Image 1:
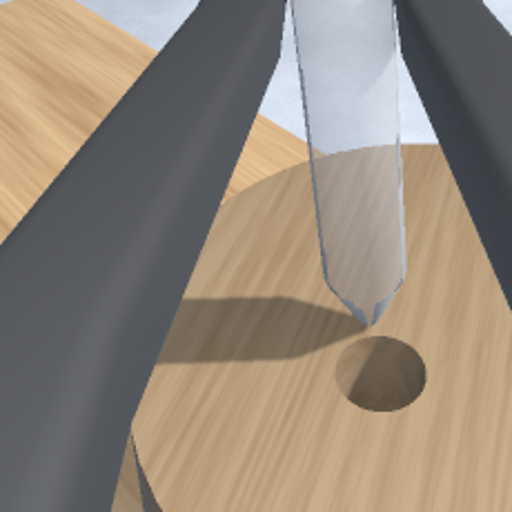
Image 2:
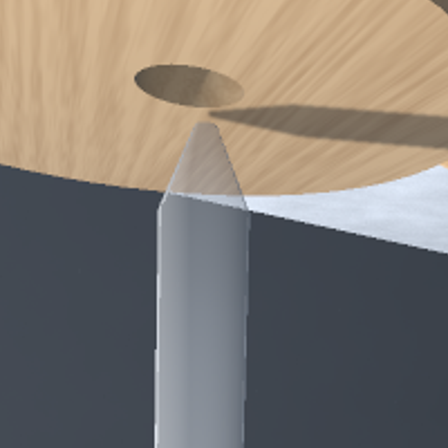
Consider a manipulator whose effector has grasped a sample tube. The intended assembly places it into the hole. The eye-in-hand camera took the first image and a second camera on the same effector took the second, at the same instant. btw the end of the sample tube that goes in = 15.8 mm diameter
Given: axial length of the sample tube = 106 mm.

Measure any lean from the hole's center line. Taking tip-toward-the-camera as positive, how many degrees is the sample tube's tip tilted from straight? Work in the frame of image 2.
-7 degrees
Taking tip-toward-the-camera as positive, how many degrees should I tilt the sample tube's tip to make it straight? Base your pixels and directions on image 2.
7 degrees
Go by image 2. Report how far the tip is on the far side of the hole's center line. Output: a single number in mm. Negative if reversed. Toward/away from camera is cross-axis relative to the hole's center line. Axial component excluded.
11.0
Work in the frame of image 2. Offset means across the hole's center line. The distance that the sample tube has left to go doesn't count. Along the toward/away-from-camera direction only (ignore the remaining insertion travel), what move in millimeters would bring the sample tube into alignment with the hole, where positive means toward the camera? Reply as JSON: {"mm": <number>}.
{"mm": 11.0}
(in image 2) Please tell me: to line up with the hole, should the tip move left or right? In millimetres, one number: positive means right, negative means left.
-3.1
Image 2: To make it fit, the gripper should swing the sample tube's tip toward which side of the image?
Right
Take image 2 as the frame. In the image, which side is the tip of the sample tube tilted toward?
Left
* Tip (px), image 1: [368, 317]
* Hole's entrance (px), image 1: [380, 372]
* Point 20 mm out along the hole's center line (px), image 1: [381, 290]
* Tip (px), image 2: [205, 126]
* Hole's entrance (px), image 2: [189, 87]
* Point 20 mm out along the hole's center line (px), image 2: [180, 223]
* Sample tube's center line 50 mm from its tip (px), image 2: [199, 420]
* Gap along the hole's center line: 2.1 mm
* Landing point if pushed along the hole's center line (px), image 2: [206, 113]
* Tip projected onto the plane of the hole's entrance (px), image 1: [368, 325]
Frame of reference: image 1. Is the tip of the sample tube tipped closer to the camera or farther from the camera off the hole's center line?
Farther
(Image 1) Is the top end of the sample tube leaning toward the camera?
Yes
